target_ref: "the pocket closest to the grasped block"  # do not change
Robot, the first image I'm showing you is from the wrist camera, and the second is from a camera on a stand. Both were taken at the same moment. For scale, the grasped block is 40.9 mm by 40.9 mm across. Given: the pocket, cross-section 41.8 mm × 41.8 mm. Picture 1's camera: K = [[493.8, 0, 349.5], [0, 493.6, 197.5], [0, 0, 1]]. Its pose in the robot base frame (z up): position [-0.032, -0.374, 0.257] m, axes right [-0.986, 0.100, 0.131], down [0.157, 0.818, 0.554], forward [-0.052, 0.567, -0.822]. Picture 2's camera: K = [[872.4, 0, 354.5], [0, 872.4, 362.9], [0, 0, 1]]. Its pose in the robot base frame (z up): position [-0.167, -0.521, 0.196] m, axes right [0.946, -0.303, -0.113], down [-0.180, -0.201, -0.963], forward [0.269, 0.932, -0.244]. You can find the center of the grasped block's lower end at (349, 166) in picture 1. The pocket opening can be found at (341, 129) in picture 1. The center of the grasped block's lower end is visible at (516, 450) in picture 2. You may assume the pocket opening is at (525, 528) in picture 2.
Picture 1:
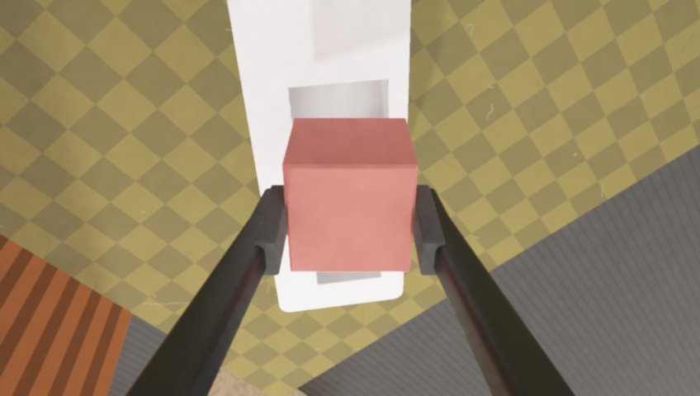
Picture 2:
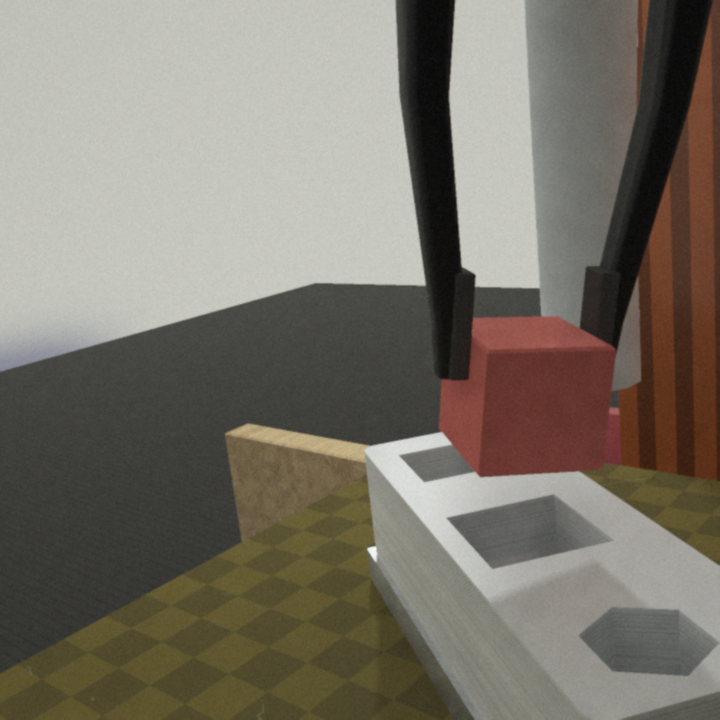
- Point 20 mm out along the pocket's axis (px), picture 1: (347, 151)
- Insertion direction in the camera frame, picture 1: [-0.13, -0.55, 0.82]
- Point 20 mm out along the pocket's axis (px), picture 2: (521, 472)
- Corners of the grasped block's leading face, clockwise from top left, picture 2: (442, 432), (547, 427), (597, 470), (480, 477)
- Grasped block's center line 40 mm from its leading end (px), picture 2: (526, 333)
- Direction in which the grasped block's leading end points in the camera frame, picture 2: [-0.03, 0.96, 0.28]
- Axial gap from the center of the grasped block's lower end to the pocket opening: 27.0 mm
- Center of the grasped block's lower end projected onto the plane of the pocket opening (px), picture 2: (521, 525)
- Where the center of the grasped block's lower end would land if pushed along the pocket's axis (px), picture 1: (341, 135)

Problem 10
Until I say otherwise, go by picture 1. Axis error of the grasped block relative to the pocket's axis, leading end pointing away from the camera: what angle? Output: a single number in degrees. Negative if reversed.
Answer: 5

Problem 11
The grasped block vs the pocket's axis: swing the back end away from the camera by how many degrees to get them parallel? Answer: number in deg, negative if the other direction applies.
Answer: 5

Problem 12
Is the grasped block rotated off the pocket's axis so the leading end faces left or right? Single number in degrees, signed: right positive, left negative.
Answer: 6

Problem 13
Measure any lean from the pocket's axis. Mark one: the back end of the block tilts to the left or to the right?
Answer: left

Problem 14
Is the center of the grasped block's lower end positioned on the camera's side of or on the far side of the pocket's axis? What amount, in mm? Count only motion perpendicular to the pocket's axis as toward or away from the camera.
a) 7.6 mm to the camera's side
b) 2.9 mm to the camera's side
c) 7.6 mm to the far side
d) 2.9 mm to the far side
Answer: d

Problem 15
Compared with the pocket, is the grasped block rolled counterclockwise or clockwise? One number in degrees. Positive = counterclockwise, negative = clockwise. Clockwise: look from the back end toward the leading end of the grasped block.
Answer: -3

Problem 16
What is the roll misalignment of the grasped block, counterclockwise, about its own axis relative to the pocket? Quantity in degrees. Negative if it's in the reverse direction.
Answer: -3
